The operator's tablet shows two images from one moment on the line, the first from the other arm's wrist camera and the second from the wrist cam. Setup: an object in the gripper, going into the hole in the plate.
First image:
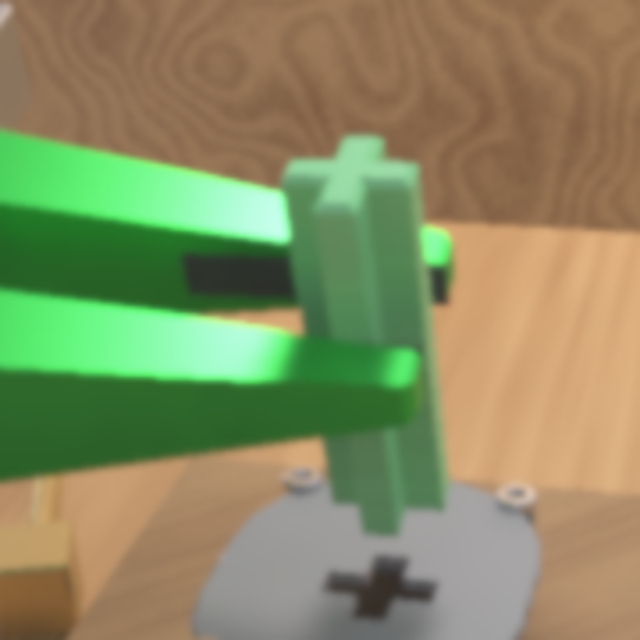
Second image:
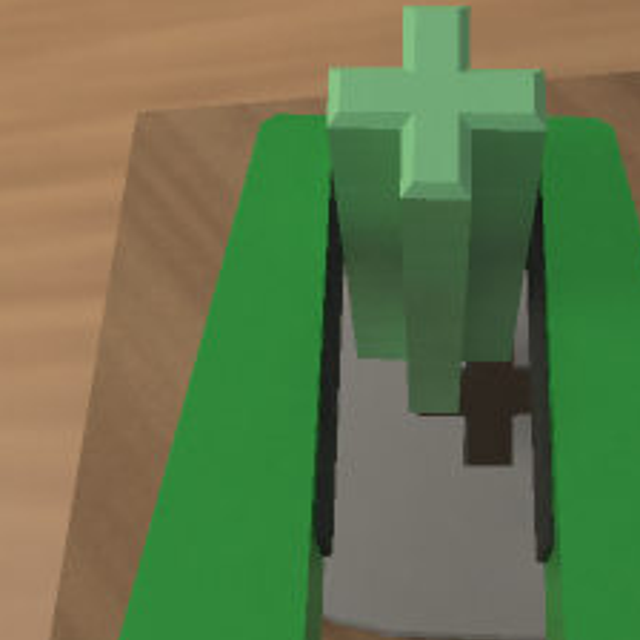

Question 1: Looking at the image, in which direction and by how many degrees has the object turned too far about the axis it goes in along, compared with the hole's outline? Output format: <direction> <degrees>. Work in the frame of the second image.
counterclockwise 2
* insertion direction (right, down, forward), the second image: [0.30, 0.51, 0.80]
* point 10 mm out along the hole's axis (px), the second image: (465, 358)
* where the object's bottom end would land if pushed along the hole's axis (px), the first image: (396, 575)
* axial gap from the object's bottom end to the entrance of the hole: 10.9 mm
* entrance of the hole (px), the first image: (379, 586)
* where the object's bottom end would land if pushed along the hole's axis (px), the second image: (461, 376)
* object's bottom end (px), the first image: (392, 499)
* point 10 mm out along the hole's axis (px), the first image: (375, 517)
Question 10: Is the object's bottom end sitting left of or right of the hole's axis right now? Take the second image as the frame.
left
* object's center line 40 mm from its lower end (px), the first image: (355, 228)
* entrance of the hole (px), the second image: (488, 390)
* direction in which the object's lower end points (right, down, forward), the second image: [0.06, 0.52, 0.85]
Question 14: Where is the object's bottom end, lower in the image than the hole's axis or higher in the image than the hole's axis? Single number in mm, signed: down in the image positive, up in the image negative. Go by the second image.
-1.7
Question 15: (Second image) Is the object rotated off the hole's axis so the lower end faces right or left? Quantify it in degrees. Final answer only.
left, 14°
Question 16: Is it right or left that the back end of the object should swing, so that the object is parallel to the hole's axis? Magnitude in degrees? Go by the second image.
left, 14°
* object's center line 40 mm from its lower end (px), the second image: (435, 145)
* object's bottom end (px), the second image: (433, 339)
